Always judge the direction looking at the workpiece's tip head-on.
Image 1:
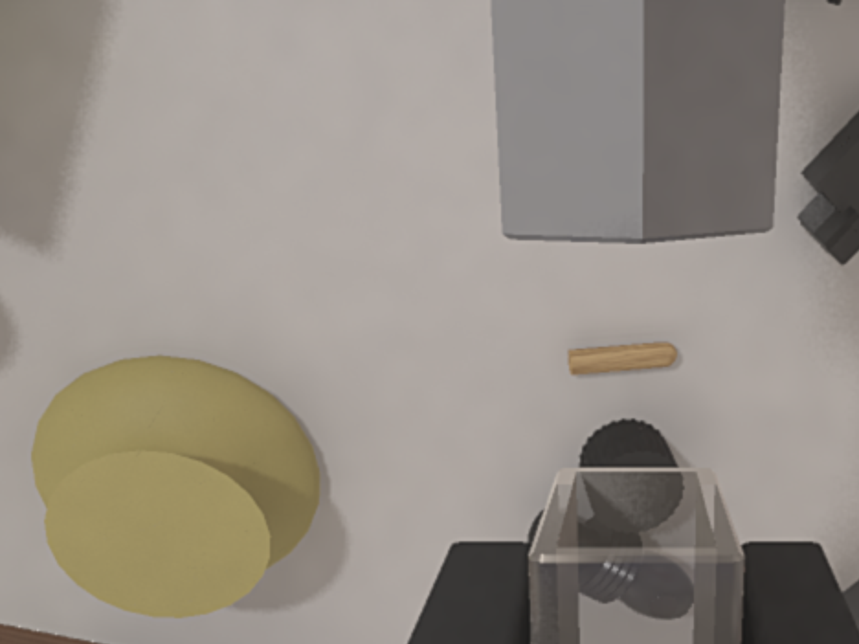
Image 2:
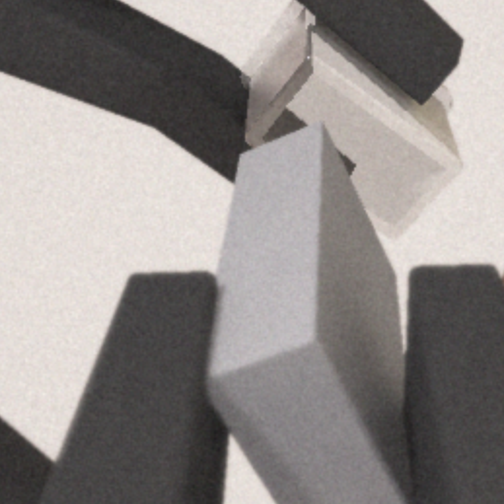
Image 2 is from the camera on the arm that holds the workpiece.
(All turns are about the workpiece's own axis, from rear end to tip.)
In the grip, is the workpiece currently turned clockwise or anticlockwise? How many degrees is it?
Clockwise, 23°
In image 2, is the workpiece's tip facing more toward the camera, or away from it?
Away
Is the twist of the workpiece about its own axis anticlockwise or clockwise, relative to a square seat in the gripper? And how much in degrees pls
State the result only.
Clockwise, 23°
